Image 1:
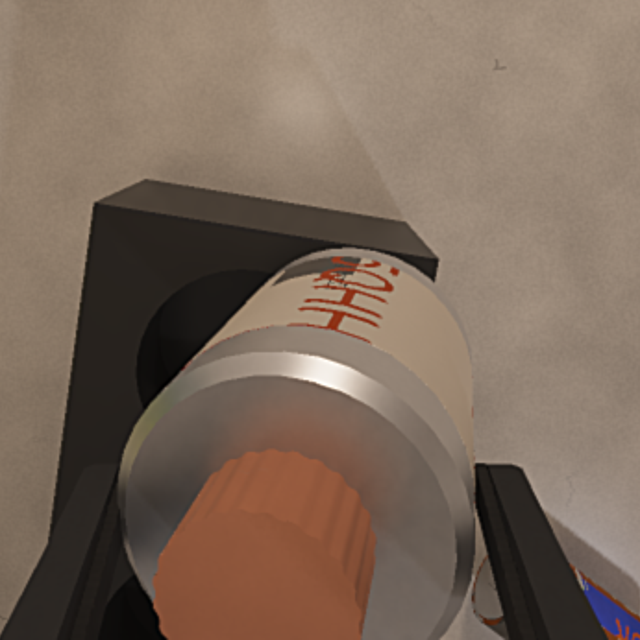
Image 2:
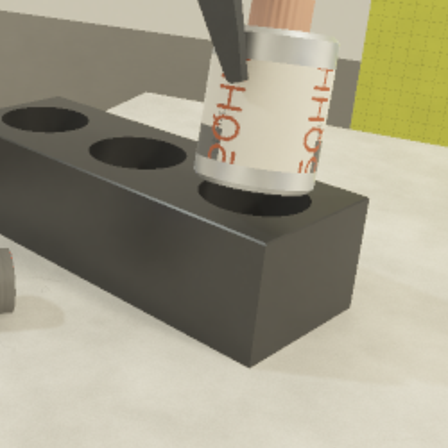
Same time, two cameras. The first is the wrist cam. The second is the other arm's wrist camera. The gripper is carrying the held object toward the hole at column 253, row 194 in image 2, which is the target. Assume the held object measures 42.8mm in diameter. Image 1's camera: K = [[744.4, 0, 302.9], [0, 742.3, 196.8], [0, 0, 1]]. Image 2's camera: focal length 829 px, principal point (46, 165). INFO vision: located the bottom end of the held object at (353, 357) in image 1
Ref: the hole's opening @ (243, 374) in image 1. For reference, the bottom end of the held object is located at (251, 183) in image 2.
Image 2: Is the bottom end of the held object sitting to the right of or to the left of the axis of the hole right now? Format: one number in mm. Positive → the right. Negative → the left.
-1

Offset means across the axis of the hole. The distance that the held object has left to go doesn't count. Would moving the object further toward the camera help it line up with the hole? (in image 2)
No

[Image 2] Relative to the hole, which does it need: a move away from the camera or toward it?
away

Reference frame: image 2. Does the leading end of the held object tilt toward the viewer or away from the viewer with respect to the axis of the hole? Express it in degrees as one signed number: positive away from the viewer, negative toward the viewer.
-12

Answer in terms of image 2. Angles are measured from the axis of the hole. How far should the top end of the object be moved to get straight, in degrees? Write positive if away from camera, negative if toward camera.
-12°

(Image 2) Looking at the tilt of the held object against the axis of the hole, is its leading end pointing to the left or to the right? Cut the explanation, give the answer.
left
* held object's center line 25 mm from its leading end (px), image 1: (330, 417)
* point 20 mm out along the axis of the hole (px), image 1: (234, 414)
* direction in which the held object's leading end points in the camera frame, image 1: [0.21, -0.16, 0.96]
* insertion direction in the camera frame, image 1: [0.00, -0.12, 0.99]
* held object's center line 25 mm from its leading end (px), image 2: (263, 115)
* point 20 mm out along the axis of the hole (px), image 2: (259, 146)
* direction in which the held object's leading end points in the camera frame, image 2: [-0.13, 0.98, 0.16]
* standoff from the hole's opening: 13 mm
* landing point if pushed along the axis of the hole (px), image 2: (247, 216)
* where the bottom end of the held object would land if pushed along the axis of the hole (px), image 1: (349, 336)

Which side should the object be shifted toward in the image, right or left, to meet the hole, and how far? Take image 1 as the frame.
Left, 21 mm

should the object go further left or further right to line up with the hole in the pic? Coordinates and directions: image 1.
further left

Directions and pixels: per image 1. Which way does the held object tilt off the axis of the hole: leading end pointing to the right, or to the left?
right

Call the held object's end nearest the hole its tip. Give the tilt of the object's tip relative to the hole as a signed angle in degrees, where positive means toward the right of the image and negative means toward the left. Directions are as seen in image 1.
+12°
